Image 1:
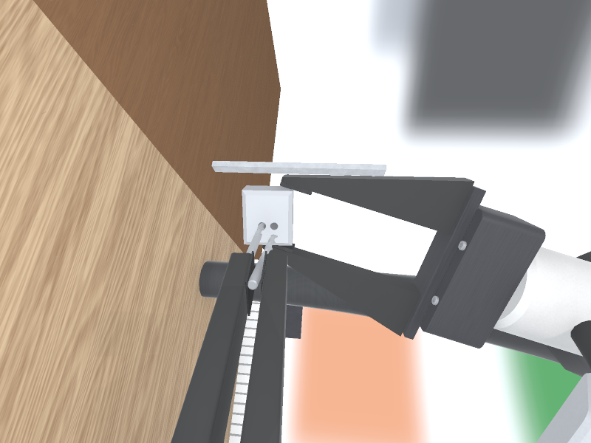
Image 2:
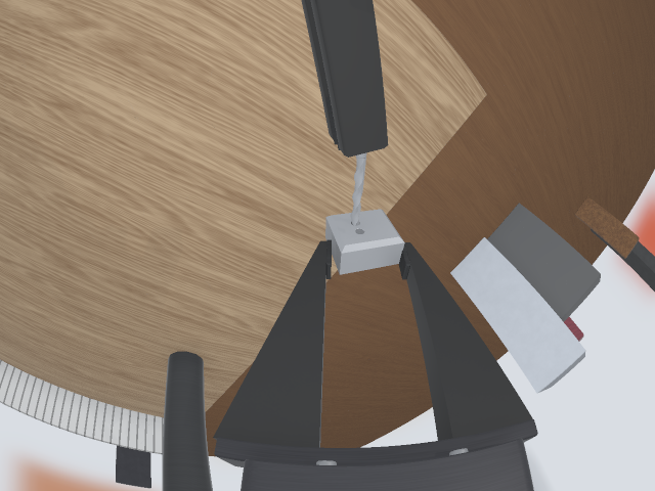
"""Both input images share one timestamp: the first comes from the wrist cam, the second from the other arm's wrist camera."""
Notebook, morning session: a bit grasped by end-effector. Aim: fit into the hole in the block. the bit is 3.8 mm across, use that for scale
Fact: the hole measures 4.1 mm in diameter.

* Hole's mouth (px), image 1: (274, 226)
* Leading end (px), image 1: (274, 236)
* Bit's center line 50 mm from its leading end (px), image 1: (255, 277)
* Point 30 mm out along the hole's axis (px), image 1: (268, 246)
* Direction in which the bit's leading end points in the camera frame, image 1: [0.07, -0.26, 0.96]
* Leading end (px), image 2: (354, 223)
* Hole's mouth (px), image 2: (359, 231)
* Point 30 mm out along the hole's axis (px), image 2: (366, 173)
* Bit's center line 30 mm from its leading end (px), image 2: (360, 160)
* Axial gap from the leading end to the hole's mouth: 0.0058 m
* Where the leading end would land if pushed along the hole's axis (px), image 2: (353, 233)
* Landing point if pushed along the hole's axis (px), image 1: (275, 232)

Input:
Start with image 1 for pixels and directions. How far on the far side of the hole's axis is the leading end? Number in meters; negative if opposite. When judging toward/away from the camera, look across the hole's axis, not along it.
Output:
+0.0033

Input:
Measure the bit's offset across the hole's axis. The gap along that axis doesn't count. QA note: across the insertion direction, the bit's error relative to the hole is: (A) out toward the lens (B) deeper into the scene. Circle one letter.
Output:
B

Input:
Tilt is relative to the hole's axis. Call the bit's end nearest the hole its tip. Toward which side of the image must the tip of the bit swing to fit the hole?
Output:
Left

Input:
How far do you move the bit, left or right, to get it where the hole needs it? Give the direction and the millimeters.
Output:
1.5 mm left

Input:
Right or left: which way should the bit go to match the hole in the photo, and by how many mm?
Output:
Left, 1.5 mm

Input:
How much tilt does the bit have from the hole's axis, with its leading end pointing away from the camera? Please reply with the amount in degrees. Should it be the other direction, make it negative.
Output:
+1

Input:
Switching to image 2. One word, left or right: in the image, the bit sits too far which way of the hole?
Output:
left

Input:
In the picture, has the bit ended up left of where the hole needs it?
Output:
Yes
